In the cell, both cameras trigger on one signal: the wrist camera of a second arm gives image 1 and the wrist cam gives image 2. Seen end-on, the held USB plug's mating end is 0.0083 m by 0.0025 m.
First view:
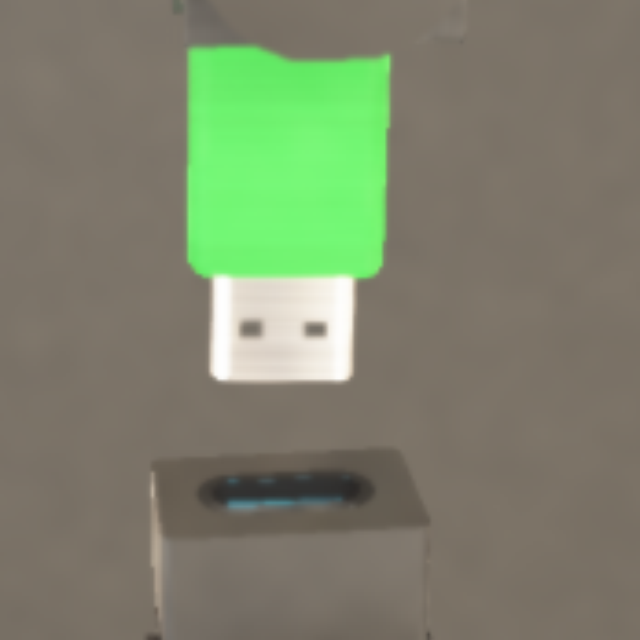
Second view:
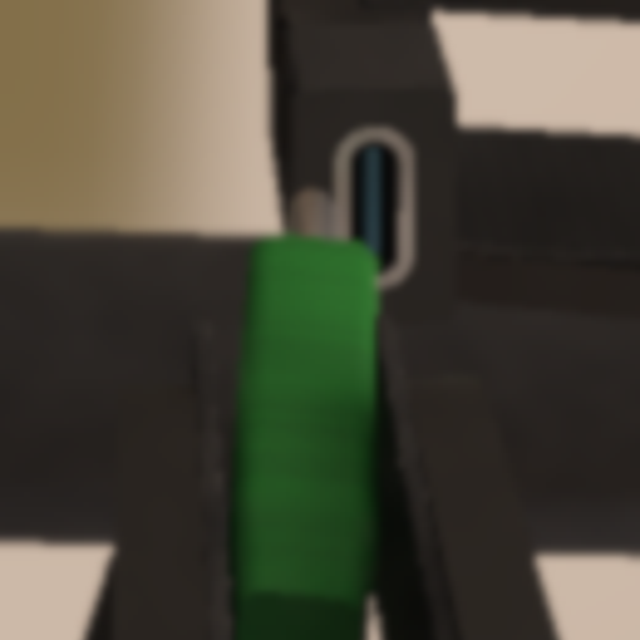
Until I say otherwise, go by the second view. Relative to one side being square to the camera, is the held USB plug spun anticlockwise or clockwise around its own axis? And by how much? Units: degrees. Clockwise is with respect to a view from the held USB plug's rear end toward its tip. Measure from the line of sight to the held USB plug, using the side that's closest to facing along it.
clockwise, 3°
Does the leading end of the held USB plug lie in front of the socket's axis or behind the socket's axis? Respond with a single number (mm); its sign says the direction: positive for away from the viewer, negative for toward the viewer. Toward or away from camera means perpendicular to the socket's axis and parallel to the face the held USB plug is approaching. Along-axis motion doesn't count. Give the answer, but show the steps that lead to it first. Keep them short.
The second view: tip at (308, 257), socket at (374, 208)
The first view: tip at (280, 376), socket at (285, 491)
Let g be the gap along the axis, d the offset away from the second view's camera, and s the offset to the right in the second view
s ≈ -4.0 mm
In the second view it looks 1.8 mm out along the axis: 0.51 g + 0.86 d + 0.02 s = 1.8
In the first view it looks 6.7 mm out along the axis: 0.87 g - 0.15 d - 0.48 s = 6.7
Solving: g = 5.3 mm, d = -1.0 mm
Answer: -1.0
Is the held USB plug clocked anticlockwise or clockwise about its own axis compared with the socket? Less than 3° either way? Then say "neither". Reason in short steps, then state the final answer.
Across its tip, its midline runs from (285, 254) to (332, 259)
Matched to the socket, that would run from (285, 256) to (332, 257)
So it's rolled about 5° clockwise
Answer: clockwise
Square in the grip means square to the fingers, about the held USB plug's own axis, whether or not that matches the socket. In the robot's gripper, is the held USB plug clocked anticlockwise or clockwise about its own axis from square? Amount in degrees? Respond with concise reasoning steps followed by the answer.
Across its tip, its midline runs from (285, 254) to (332, 259)
Square in the fingers, that would run from (285, 256) to (332, 257)
So it's rolled about 5° clockwise
Answer: clockwise, 5°
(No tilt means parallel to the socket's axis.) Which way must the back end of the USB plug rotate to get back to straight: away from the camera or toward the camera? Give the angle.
Away from the camera, 3°
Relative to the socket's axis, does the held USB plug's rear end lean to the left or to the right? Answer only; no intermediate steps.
left
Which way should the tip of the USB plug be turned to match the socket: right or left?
Left
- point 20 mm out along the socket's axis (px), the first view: (285, 164)
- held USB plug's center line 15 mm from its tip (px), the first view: (285, 127)
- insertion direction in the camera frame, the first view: [0.03, 0.95, 0.32]
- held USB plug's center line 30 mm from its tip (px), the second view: (296, 623)
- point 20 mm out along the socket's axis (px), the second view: (420, 425)
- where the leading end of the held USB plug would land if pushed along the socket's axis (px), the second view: (301, 205)
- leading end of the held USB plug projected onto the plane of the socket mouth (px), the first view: (280, 457)
